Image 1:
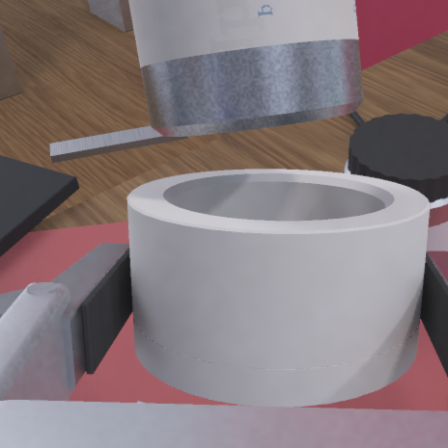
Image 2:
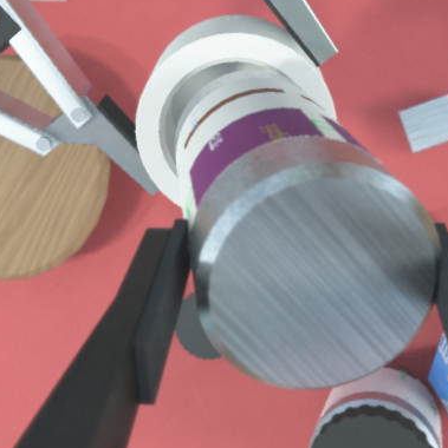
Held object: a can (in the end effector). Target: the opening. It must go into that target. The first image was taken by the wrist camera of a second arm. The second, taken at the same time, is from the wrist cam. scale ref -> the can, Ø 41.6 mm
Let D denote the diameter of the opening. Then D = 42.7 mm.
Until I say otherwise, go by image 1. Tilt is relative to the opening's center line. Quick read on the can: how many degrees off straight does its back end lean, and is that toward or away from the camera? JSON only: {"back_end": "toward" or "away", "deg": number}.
{"back_end": "away", "deg": 2}

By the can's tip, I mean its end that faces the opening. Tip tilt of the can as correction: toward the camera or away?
As correction, the tip should be tilted 2° away from the camera.

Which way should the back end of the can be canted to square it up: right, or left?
It should be canted right.

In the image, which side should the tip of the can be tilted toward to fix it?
Left

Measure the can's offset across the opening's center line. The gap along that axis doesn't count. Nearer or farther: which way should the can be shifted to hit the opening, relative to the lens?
Nearer

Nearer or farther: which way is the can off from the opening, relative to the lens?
Farther
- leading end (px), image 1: [259, 122]
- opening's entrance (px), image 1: [279, 193]
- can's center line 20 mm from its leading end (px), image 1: [244, 16]
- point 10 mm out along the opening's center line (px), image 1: [279, 143]
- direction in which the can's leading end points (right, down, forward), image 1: [0.12, 0.96, 0.24]
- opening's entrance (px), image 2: [236, 133]
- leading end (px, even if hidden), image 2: [249, 143]
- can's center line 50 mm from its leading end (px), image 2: [283, 207]
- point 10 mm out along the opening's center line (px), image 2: [236, 145]
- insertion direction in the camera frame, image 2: [-0.02, -0.37, 0.93]
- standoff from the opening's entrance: 13.8 mm
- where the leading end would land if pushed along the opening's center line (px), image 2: [249, 127]
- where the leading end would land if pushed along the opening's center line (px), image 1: [258, 191]
